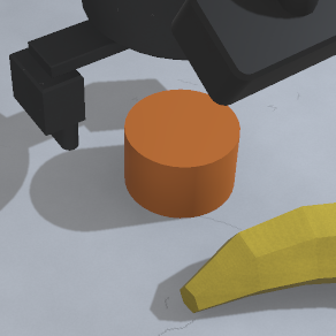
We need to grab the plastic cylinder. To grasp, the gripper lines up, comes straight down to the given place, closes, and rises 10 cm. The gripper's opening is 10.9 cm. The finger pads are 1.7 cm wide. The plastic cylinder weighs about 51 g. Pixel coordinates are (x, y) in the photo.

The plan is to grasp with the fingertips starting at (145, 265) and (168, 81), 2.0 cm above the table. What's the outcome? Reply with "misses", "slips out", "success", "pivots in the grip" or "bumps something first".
success
